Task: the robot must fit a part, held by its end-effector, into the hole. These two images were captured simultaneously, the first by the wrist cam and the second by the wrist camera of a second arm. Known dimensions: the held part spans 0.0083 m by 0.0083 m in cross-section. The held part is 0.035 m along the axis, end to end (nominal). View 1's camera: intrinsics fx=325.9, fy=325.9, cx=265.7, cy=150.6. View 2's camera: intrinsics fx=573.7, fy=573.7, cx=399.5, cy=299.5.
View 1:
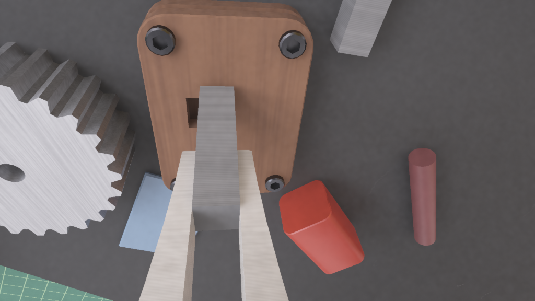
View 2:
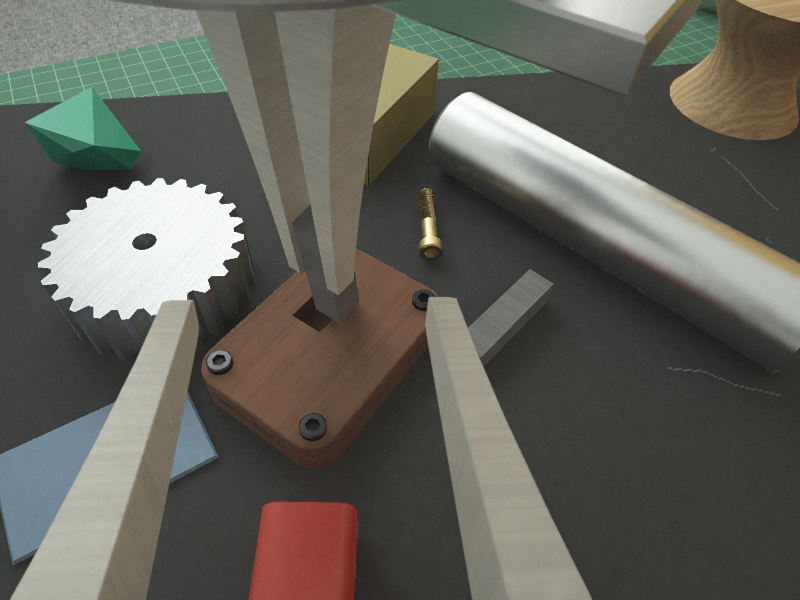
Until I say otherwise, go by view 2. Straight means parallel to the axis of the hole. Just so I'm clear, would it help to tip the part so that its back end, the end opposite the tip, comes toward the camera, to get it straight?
No

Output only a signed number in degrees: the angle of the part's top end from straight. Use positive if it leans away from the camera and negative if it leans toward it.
-5

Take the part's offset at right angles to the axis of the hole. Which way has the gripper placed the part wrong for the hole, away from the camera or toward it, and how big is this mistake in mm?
Away from the camera, 1.1 mm.

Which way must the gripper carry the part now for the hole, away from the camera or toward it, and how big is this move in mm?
Toward the camera, 1.1 mm.
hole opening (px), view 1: (205, 113)
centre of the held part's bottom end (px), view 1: (217, 99)
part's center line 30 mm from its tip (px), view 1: (216, 196)
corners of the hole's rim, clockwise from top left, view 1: (185, 97), (223, 98), (223, 127), (188, 127)
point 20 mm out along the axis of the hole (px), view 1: (202, 164)
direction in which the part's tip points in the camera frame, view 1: [-0.10, -0.73, 0.67]
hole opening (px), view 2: (317, 312)
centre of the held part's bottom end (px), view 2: (337, 305)
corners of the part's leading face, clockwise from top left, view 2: (335, 287), (359, 301), (340, 323), (316, 309)
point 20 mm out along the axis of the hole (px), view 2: (311, 261)
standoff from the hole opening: 0.7 mm
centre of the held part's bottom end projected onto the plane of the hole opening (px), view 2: (337, 306)
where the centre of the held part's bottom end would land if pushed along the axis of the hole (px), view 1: (217, 98)

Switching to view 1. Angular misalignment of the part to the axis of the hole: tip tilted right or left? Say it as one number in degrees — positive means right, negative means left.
-1
